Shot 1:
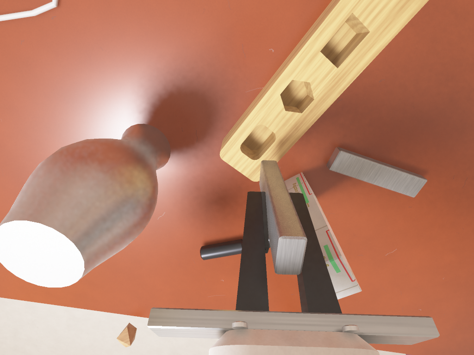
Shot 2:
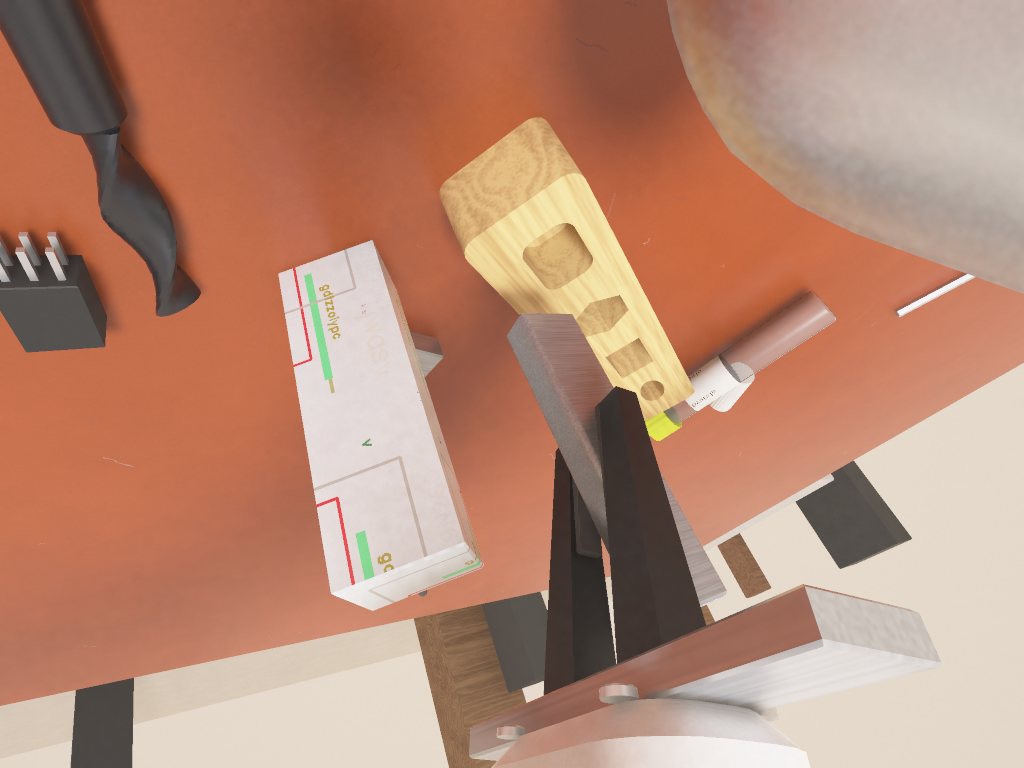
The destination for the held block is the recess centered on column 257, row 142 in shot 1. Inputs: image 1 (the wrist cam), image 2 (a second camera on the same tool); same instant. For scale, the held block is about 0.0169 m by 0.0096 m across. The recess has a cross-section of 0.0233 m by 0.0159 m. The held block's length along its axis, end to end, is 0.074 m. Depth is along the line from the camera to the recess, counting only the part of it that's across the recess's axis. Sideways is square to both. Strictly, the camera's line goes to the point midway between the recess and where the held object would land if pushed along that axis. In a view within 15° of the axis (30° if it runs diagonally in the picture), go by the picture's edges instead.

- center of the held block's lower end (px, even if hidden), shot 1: [267, 173]
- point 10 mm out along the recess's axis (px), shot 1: [258, 148]
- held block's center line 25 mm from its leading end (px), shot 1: [273, 192]
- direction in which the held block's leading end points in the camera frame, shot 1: [0.02, -0.42, 0.91]
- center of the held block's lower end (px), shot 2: [539, 324]
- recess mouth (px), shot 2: [559, 258]
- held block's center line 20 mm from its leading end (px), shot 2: [571, 387]
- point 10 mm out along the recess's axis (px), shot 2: [572, 283]
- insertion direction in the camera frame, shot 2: [-0.32, -0.80, 0.51]
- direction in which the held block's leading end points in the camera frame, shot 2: [-0.36, -0.81, 0.47]
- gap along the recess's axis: 20.0 mm
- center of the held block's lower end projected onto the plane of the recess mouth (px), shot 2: [513, 270]
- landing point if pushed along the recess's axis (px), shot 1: [265, 160]

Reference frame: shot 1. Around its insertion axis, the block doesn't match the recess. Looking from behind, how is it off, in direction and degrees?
Counter-clockwise by 36°

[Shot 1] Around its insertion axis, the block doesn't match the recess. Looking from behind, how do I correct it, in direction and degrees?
Clockwise by 36°

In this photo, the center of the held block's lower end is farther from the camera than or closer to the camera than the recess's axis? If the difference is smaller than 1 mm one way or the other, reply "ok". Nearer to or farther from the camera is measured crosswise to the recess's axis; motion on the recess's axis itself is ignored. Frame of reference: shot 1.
farther

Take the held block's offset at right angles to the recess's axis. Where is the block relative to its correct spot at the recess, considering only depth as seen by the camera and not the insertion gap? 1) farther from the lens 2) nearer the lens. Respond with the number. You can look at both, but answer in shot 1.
1

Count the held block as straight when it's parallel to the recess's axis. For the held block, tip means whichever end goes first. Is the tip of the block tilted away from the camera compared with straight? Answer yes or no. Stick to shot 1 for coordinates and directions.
yes

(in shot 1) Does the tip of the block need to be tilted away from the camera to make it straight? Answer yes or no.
no

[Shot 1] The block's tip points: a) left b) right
a

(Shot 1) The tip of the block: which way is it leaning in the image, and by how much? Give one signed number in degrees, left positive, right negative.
2°
